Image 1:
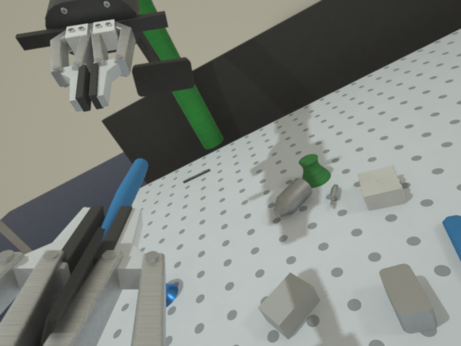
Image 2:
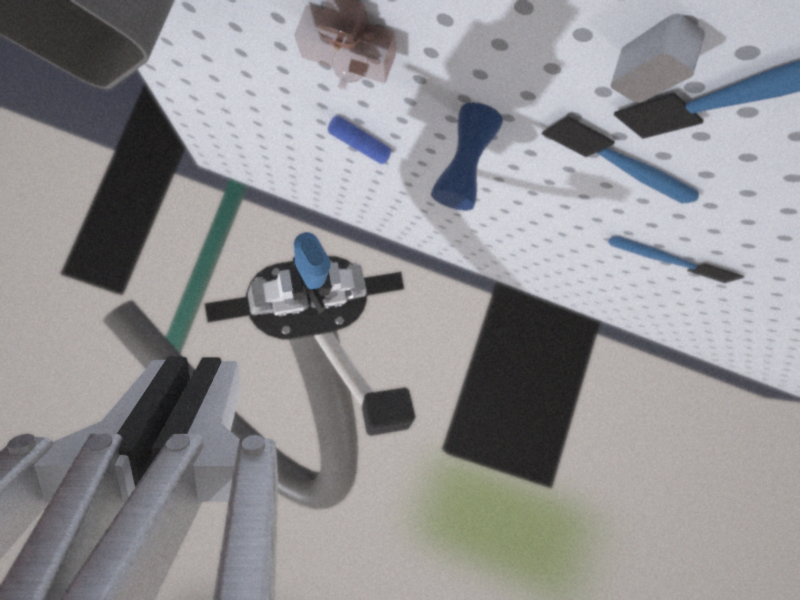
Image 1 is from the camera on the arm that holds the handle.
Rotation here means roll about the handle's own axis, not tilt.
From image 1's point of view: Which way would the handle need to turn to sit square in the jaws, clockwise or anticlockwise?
Anticlockwise
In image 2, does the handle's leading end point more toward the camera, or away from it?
Toward
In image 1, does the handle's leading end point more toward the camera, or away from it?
Away
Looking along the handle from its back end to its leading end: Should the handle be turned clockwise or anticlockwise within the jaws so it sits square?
Anticlockwise
